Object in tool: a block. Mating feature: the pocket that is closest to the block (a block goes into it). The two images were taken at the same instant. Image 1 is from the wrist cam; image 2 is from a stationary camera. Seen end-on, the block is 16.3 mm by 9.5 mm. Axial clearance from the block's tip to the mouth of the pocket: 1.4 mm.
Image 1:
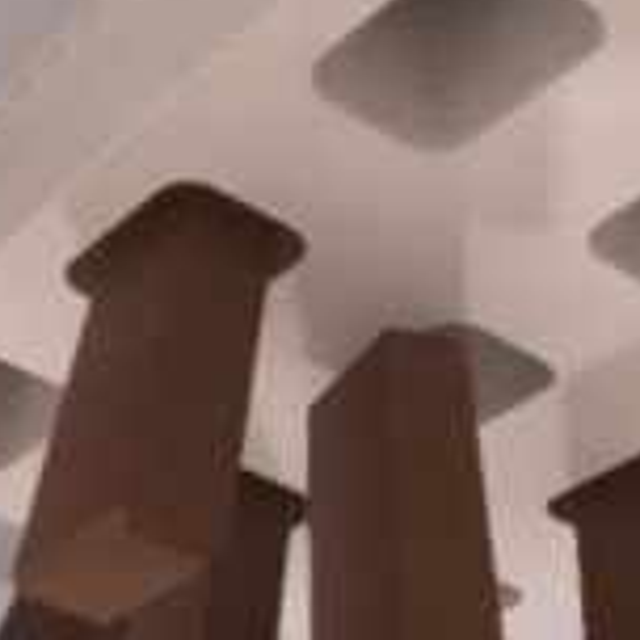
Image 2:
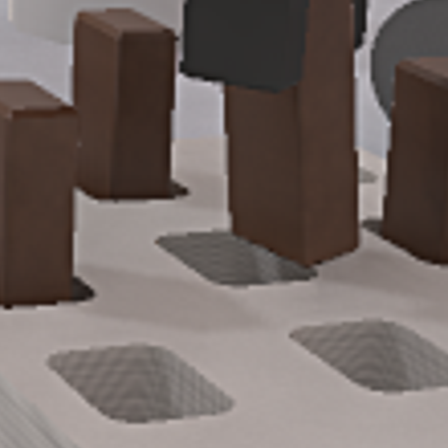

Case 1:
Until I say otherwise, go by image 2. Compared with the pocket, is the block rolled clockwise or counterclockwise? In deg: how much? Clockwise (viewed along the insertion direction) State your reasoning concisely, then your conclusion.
Across its tip, its midline runs from (271, 253) to (316, 237)
Matched to the pocket, that would run from (268, 251) to (320, 238)
So it's rolled about 11° counterclockwise
=> Counterclockwise, 11°

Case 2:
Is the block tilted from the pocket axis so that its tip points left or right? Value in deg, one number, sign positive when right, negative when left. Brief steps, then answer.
Tip at (294, 245)
20 mm back along its center line: (288, 100)
If it were straight, that would be at (305, 96)
The difference has a component of 16.8 px left
At about 7.86 px/mm, that's 16.8 / 7.86 = 2.1 mm
Its tail end leans asin(2.1 / 20) = 6° that way, so its tip points right
=> +6

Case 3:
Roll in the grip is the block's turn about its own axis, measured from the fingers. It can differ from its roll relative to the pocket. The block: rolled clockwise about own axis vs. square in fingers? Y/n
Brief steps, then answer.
Across its tip, its midline runs from (271, 253) to (316, 237)
Square in the fingers, that would run from (283, 256) to (305, 234)
So it's rolled about 29° clockwise
=> Yes

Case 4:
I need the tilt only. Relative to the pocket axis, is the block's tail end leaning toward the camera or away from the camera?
Toward

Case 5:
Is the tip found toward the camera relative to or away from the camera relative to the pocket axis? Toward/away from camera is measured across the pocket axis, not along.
Away

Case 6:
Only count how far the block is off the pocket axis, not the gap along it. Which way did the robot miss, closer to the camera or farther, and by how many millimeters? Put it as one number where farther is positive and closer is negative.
+2.7 mm
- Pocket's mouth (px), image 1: (438, 389)
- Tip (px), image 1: (384, 369)
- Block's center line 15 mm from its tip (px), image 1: (398, 564)
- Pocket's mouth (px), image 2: (235, 257)
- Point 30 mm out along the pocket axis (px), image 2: (250, 30)
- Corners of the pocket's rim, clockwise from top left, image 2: (145, 236), (249, 228), (329, 278), (220, 288)
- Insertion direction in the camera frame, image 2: [-0.05, 0.96, 0.29]
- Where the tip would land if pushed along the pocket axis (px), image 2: (293, 255)
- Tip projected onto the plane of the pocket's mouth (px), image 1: (385, 354)
